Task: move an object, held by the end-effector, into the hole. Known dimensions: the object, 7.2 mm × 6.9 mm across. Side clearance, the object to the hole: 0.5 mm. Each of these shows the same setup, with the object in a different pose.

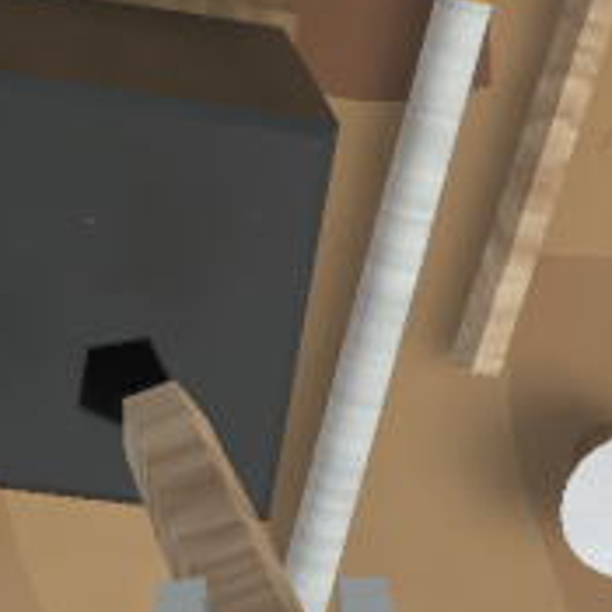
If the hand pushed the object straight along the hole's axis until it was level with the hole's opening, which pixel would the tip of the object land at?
x=151, y=365
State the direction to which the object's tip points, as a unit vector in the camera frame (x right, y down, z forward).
[-0.16, -0.31, 0.94]
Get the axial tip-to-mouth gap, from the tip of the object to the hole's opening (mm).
15.3

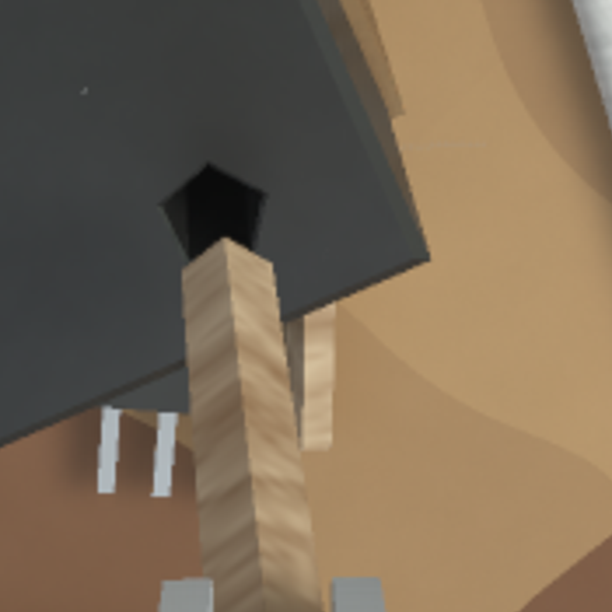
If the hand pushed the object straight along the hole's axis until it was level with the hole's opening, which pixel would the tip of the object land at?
x=224, y=236
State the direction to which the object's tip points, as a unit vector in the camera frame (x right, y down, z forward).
[-0.07, -0.52, 0.85]
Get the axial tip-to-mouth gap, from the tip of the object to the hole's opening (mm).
10.3

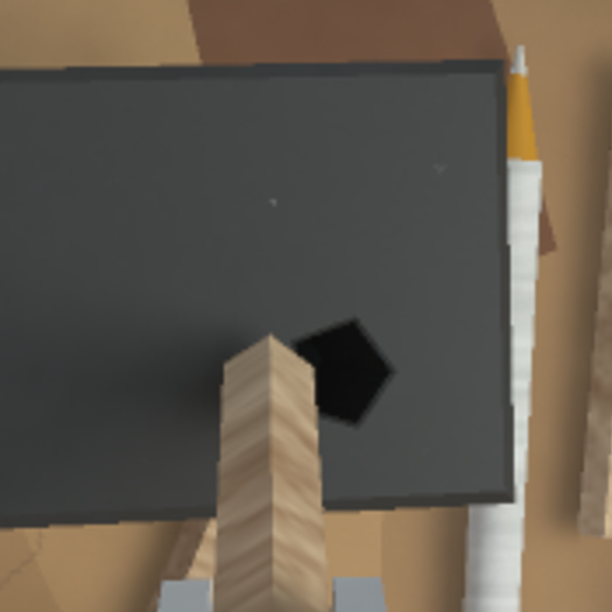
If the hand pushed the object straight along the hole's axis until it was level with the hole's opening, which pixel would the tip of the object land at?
x=265, y=377
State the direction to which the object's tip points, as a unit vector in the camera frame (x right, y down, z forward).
[-0.01, -0.38, 0.93]
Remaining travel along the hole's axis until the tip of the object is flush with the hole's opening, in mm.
Hard to tell from nearly end-on: about 0 to 12 mm. A side view would settle it.

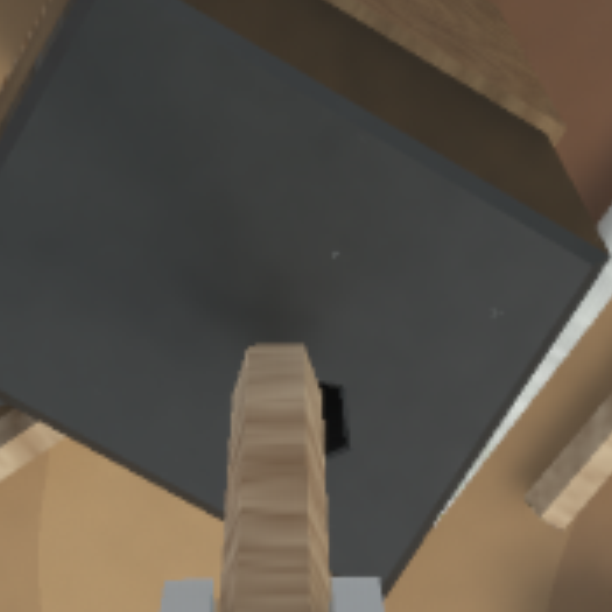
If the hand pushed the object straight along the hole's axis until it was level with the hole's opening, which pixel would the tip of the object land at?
x=276, y=356
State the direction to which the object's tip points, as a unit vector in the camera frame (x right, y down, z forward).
[0.00, -0.37, 0.93]
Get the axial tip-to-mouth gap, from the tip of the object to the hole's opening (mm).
6.1

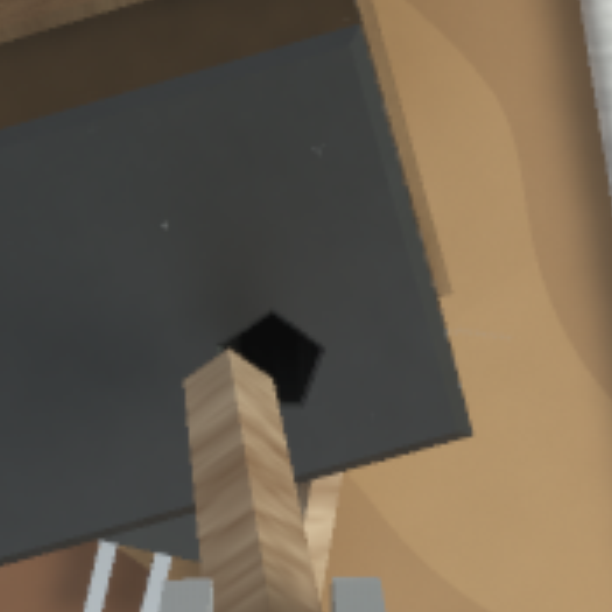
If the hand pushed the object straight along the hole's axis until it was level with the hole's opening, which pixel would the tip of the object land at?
x=229, y=359
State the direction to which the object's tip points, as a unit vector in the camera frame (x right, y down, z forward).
[-0.07, -0.36, 0.93]
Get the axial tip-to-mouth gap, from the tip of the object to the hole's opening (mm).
8.8

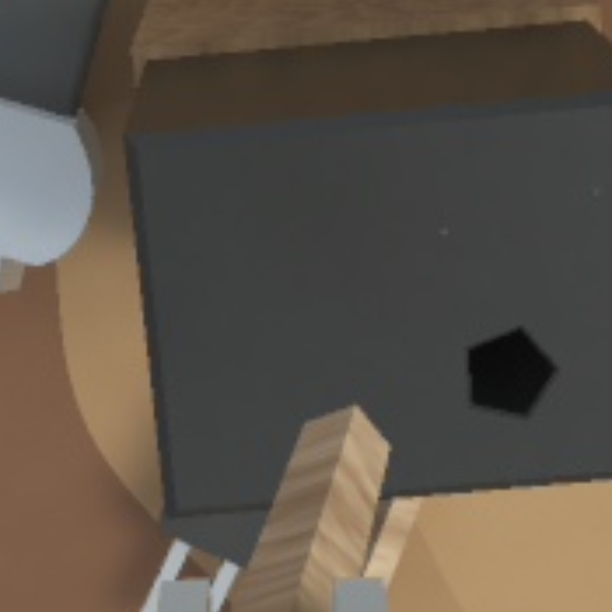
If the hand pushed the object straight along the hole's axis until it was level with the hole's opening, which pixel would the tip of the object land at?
x=334, y=360
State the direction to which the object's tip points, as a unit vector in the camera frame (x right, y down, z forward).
[0.09, -0.27, 0.96]
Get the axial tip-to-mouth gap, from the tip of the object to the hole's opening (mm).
27.0

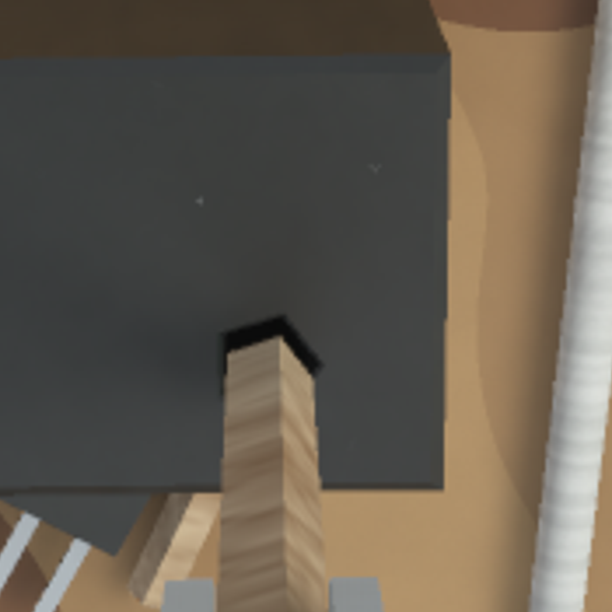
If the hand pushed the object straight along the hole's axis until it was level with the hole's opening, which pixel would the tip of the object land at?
x=265, y=366
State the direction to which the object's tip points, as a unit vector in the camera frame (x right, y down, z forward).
[-0.01, -0.38, 0.93]
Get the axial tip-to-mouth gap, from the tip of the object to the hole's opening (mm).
3.0

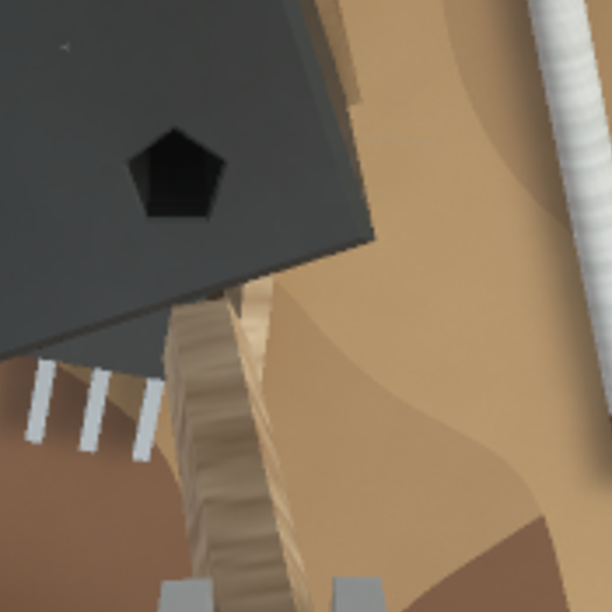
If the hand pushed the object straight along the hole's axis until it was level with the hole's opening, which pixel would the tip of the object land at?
x=203, y=245
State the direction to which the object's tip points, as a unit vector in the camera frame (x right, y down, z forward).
[-0.10, -0.44, 0.89]
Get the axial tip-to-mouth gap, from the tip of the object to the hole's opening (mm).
21.9
